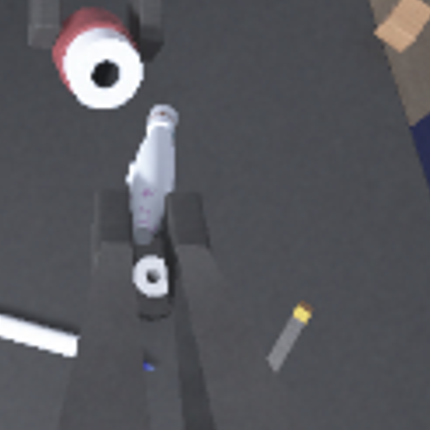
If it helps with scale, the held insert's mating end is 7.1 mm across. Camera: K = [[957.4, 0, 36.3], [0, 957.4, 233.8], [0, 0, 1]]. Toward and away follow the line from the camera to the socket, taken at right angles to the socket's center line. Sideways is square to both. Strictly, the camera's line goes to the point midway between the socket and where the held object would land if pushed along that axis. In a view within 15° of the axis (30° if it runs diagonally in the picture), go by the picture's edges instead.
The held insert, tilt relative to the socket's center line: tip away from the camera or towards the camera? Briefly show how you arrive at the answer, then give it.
Tip at (163, 116)
50 mm back along its center line: (147, 206)
If it were straight, that would be at (220, 207)
The difference has a component of 31.4 px towards the camera
At about 3.8 px/mm, that's 31.4 / 3.8 = 8.3 mm
Its tail end leans asin(8.3 / 50) = 10° that way, so its tip points away from the camera
Answer: Away
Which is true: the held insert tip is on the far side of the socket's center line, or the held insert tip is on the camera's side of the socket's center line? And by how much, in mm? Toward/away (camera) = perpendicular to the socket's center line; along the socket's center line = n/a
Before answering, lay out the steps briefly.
Tip at (163, 116), socket at (106, 74)
Gap along the axis ≈ 19.9 mm
Pushed straight in, it lands at (145, 88)
Its miss has a component of 32.3 px away from the camera
Scale that way ≈ 3.24 px/mm
Offset = 32.3 / 3.24 = 10.0 mm
Answer: 10.0 mm to the far side
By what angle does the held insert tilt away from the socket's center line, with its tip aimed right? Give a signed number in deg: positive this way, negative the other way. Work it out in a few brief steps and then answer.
Tip at (163, 116)
50 mm back along its center line: (147, 206)
If it were straight, that would be at (220, 207)
The difference has a component of 61.8 px left
At about 4.59 px/mm, that's 61.8 / 4.59 = 13.5 mm
Its tail end leans asin(13.5 / 50) = 16° that way, so its tip points right
Answer: 16
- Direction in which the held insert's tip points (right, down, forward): [0.18, -0.50, 0.85]
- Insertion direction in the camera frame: [-0.14, -0.51, 0.85]
